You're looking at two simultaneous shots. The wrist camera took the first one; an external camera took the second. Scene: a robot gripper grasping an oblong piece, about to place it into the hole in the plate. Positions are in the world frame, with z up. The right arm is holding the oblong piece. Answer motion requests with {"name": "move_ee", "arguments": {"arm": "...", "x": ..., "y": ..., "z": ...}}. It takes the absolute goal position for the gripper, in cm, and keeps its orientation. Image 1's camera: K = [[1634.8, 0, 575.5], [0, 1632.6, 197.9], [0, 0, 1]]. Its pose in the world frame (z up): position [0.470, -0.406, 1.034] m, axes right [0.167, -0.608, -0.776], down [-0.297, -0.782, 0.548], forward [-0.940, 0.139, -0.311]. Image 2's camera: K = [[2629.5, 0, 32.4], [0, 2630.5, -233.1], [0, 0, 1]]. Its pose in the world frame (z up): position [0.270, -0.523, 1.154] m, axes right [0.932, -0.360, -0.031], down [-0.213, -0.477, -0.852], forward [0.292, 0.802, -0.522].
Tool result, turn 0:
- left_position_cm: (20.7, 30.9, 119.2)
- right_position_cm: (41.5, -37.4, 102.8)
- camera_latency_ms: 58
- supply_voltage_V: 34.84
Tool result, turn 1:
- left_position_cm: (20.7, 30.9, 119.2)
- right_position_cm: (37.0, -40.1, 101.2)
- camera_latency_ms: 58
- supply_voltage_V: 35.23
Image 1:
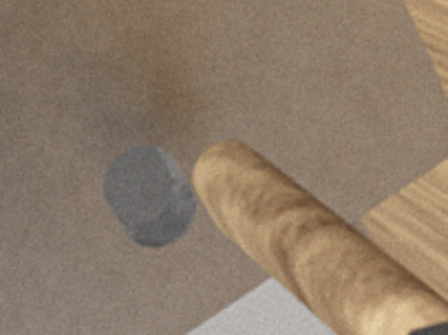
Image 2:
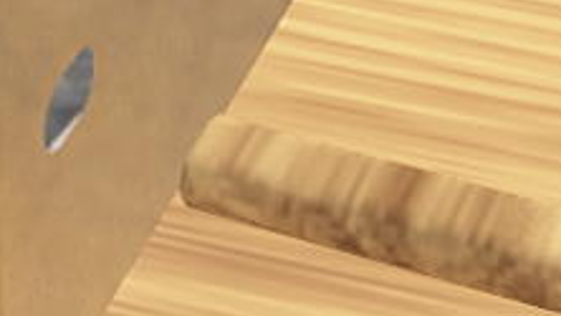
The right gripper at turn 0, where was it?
(41.5, -37.4, 102.8)
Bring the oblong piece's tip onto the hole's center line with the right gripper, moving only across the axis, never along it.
{"name": "move_ee", "arguments": {"arm": "right", "x": 36.8, "y": -40.3, "z": 101.7}}
